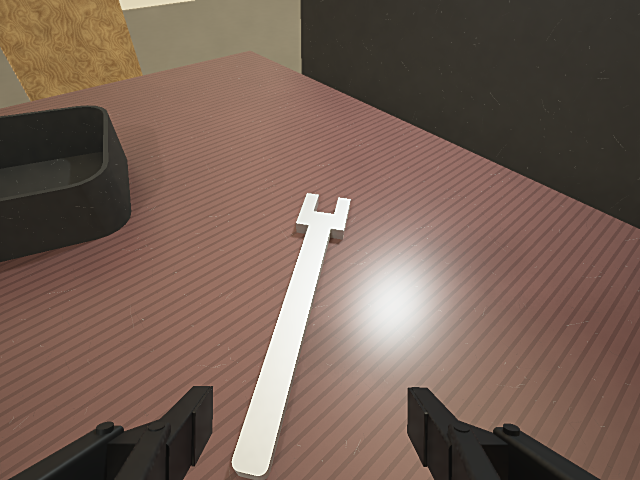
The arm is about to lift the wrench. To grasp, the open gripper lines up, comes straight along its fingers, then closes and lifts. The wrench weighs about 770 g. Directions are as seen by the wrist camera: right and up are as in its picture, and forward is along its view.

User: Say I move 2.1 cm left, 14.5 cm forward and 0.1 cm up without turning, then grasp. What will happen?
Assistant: It swings in the fingers, since they grip too far from its center of mass.

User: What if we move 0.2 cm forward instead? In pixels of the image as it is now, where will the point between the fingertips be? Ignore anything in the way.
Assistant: (310, 406)

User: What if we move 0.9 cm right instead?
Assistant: (331, 409)

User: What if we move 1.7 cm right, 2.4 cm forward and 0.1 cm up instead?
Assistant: (348, 381)

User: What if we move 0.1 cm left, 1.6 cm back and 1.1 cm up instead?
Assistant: (307, 400)

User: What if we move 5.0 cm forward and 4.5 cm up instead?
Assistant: (313, 283)

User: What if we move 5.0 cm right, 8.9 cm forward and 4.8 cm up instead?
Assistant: (390, 271)

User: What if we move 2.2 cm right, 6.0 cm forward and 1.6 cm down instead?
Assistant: (351, 387)
